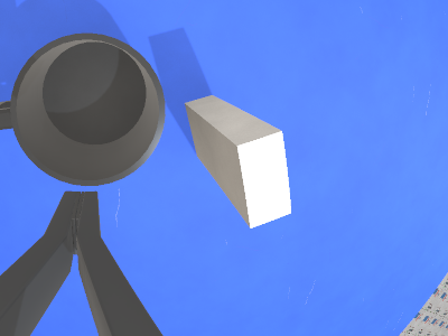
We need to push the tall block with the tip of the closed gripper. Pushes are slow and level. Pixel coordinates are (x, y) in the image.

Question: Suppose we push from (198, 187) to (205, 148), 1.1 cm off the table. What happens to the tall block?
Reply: It slides along with almost no turn.
